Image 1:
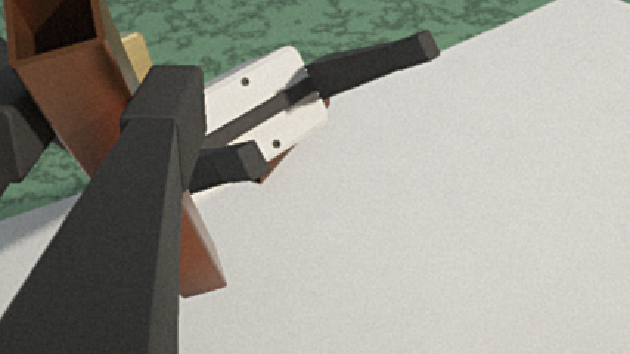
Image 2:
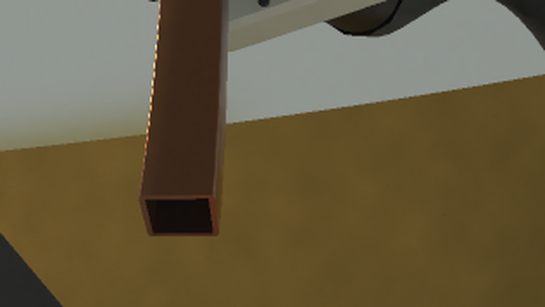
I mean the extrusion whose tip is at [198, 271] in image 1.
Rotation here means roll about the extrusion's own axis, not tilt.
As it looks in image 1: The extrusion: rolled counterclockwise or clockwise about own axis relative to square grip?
counterclockwise

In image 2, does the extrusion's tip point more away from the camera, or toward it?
toward
